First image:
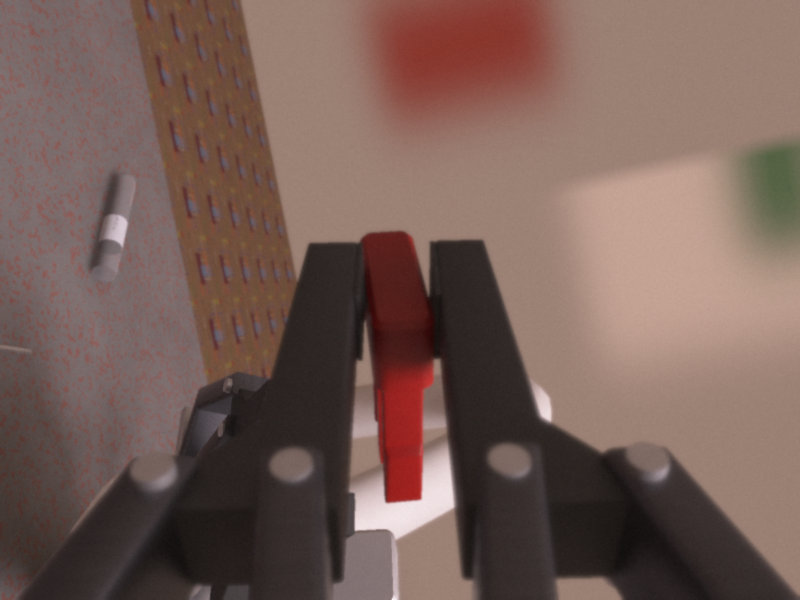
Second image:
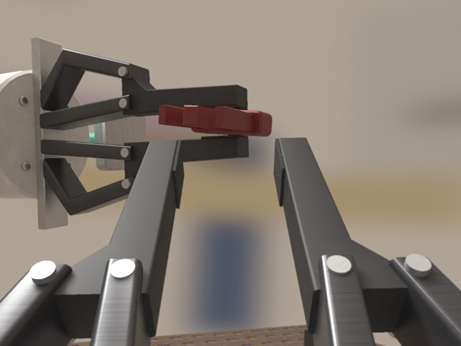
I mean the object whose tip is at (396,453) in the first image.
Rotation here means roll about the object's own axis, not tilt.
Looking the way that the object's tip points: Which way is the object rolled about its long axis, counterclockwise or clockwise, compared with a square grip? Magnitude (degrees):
counterclockwise, 6°
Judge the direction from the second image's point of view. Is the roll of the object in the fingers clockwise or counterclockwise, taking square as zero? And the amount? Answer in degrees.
clockwise, 6°
